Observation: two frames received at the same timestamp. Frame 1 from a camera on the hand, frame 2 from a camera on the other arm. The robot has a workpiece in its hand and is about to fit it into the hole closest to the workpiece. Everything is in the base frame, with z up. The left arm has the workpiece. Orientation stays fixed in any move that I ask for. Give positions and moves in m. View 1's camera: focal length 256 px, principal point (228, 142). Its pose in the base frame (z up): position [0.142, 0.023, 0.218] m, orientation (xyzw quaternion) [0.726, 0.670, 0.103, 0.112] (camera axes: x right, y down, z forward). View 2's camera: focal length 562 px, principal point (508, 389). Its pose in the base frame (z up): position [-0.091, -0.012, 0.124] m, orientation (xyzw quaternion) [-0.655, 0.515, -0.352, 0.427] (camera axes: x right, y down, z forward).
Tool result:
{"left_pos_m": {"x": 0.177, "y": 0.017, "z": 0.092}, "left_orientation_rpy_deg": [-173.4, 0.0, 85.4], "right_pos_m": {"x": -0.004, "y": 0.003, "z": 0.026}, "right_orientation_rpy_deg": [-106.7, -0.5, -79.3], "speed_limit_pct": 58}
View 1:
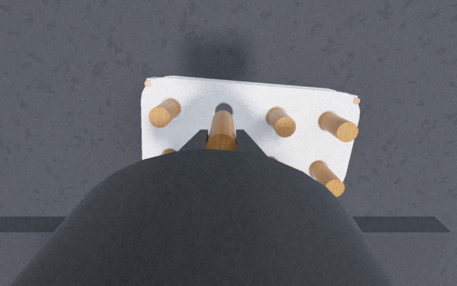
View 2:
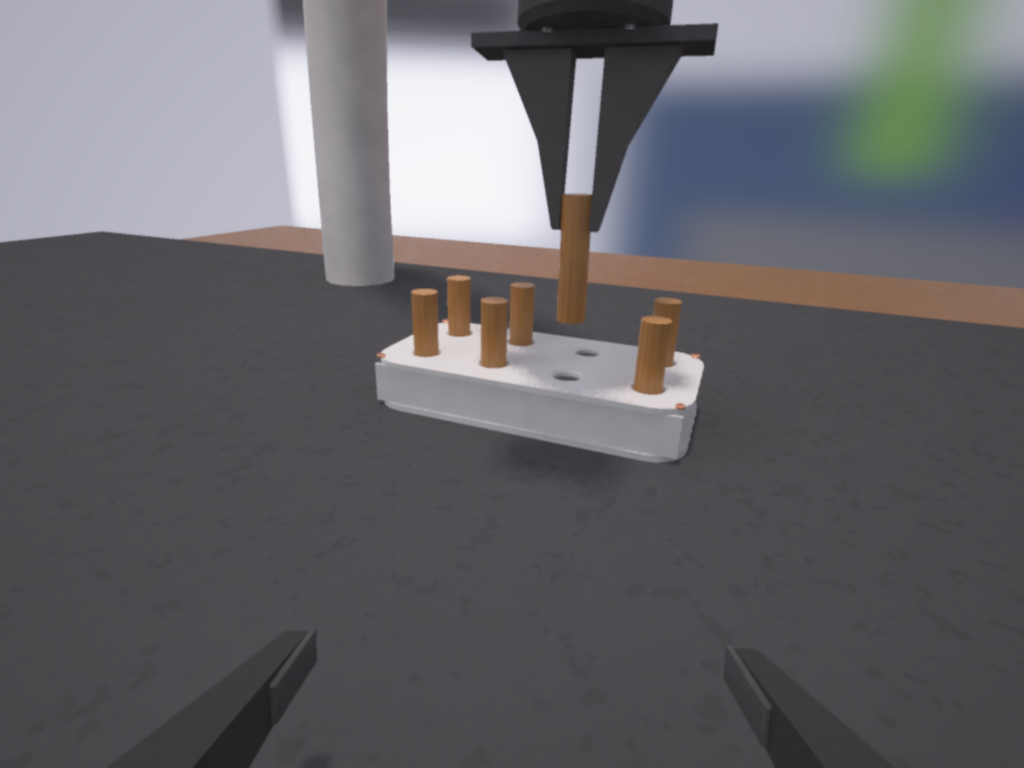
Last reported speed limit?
58%
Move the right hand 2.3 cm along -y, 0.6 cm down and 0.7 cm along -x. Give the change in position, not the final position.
{"x": -0.007, "y": -0.023, "z": -0.006}
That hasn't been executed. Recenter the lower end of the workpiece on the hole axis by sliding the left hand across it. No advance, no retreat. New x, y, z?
{"x": 0.177, "y": 0.017, "z": 0.092}
